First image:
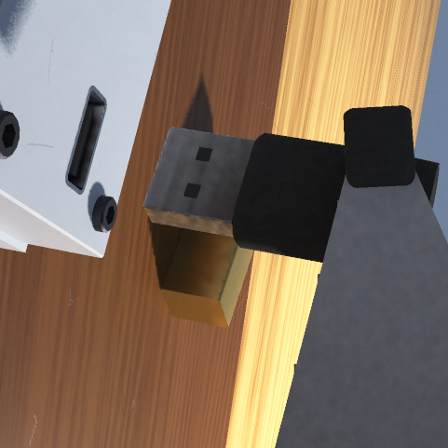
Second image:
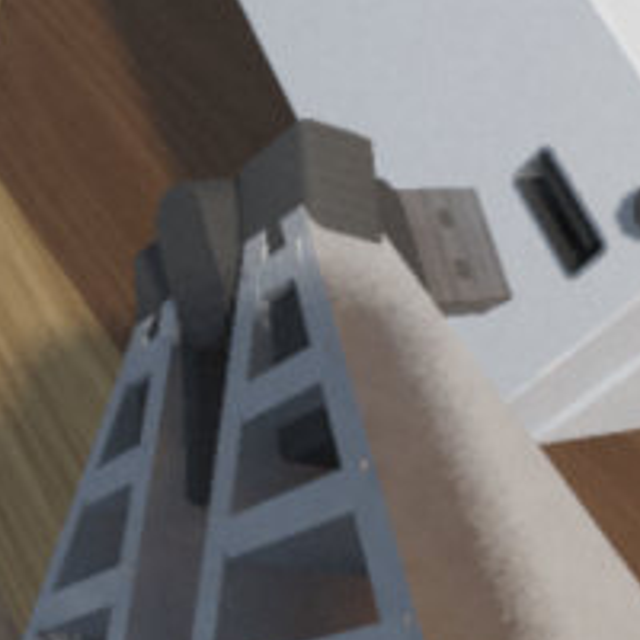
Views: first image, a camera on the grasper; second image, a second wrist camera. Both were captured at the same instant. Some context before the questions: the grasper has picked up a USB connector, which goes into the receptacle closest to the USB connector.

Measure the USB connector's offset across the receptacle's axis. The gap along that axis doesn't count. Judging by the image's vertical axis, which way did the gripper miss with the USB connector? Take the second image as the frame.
Down

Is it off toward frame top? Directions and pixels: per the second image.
No

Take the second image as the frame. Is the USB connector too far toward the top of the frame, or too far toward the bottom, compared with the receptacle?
Too far toward the bottom

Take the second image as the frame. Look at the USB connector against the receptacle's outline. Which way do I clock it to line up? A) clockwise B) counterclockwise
B

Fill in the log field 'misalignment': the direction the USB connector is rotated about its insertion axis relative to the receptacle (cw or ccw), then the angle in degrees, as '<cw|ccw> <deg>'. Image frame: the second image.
cw 11

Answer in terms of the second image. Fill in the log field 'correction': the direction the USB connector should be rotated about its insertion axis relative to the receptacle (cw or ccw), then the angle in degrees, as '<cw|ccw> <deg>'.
ccw 11
